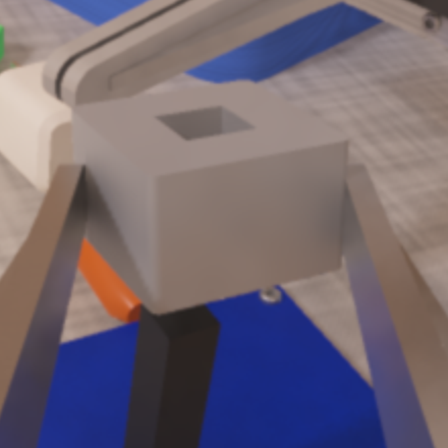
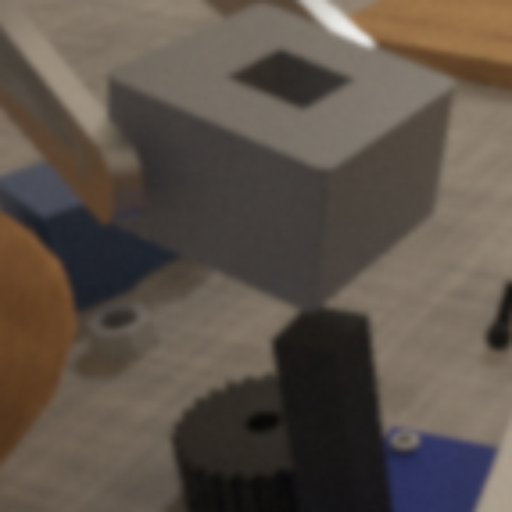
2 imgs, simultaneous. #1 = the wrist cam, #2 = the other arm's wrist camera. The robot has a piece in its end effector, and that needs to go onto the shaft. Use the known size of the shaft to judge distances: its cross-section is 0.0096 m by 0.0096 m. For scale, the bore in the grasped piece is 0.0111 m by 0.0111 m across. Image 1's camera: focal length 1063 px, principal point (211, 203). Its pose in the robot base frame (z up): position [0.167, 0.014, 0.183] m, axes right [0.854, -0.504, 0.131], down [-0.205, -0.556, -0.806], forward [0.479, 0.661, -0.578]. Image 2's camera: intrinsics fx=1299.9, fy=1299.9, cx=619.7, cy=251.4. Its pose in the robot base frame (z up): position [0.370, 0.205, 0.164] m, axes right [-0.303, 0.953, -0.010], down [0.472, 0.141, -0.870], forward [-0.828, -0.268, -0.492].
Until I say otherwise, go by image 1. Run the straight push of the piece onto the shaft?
No. Swing the piece's back end 8° right and 11° closer to the camera, pivoting on its lower end. Turn it 5° counterclockwise, as seen from its back end. Move the piece 0.0022 m left and 0.0033 m farther from the camera. Then push it straight on.
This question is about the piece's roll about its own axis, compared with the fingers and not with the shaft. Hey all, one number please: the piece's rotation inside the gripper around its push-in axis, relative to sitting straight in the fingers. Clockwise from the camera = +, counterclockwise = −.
-26°
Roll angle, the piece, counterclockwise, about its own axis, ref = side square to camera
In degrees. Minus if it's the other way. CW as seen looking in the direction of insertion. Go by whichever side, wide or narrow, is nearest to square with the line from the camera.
26
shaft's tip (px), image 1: (181, 313)
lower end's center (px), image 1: (205, 248)
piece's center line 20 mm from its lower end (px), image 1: (204, 123)
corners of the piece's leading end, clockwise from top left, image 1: (75, 229), (246, 194), (345, 269), (153, 317)
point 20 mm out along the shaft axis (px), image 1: (196, 214)
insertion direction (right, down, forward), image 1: [-0.13, 0.81, 0.58]
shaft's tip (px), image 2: (320, 327)
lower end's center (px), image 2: (278, 215)
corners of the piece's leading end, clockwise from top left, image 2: (101, 220), (252, 131), (438, 211), (310, 317)
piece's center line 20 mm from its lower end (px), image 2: (291, 79)
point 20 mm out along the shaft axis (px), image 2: (301, 195)
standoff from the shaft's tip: 0.0164 m
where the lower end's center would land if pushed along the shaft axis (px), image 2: (295, 321)
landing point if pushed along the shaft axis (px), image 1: (192, 328)
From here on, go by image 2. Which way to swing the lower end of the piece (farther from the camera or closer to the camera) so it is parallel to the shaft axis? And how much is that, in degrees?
closer, 7°
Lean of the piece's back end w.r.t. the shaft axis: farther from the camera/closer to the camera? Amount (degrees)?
closer, 7°
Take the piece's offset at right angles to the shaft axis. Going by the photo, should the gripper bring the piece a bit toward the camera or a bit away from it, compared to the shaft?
A bit toward the camera, 2.3 mm.
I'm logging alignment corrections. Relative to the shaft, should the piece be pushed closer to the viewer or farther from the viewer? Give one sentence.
It should be pushed closer to the viewer.
